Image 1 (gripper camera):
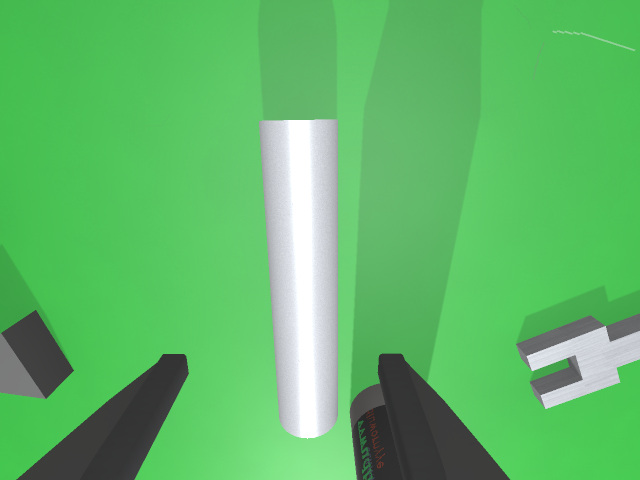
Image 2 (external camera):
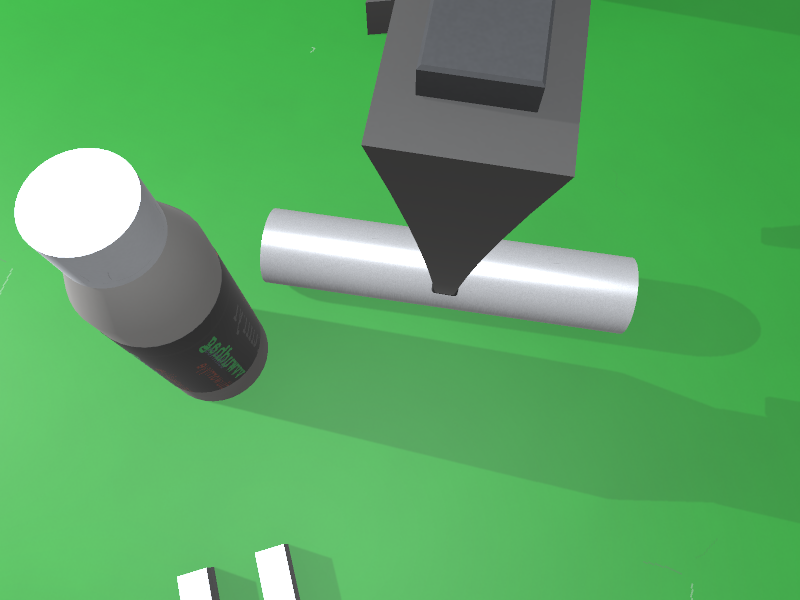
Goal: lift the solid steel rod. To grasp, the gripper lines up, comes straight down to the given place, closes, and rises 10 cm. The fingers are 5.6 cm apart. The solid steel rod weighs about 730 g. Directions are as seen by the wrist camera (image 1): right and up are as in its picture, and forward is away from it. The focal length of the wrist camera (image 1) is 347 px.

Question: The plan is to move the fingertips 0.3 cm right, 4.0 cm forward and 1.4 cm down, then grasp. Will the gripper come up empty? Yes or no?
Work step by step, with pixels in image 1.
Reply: Open fingertips: (232, 362) and (368, 361)
Their height above the table: 3.2 cm
Way in: clear.
Between the pads: nothing. They close 0.3 cm short of it.
Answer: Yes
